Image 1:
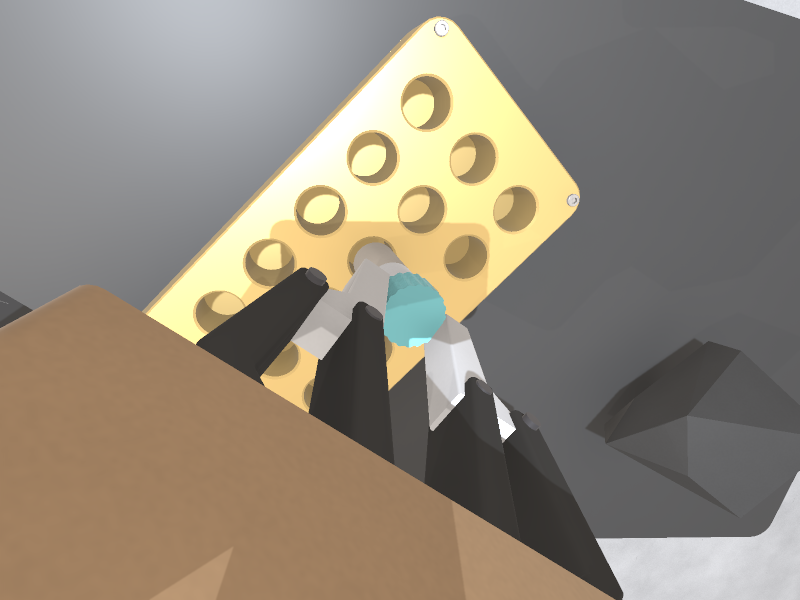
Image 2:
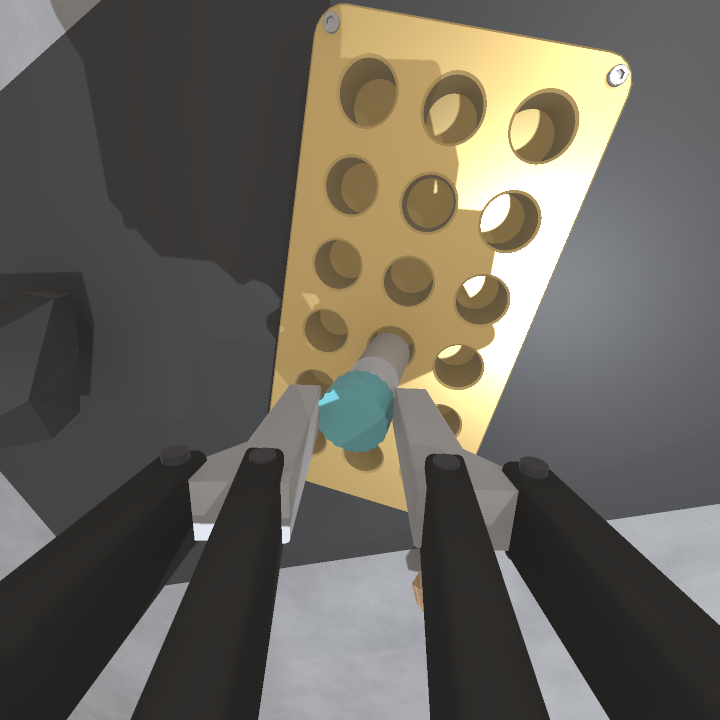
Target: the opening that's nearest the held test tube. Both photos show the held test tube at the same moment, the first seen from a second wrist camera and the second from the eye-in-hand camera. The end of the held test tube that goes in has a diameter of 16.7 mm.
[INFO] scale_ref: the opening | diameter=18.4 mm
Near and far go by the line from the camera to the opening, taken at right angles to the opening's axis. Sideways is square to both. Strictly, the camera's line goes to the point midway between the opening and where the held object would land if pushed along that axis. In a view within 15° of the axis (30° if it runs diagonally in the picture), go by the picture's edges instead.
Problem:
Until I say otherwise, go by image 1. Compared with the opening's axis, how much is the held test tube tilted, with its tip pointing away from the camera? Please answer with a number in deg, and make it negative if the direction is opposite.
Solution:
-4
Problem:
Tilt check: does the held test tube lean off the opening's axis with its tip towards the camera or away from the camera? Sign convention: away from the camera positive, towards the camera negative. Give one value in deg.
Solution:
-4
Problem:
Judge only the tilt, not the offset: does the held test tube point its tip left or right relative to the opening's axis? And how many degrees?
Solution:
left, 2 degrees
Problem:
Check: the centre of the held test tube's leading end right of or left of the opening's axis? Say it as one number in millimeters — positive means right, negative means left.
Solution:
0.3
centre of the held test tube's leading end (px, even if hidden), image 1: (373, 262)
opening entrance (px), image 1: (372, 261)
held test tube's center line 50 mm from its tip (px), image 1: (410, 312)
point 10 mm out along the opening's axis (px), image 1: (376, 268)
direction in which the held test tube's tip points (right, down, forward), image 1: [-0.27, -0.38, 0.89]
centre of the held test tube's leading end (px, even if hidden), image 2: (389, 351)
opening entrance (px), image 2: (390, 349)
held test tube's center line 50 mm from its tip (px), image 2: (354, 415)
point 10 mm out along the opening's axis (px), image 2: (387, 359)
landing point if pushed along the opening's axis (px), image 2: (389, 350)
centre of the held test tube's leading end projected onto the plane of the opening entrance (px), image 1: (373, 260)
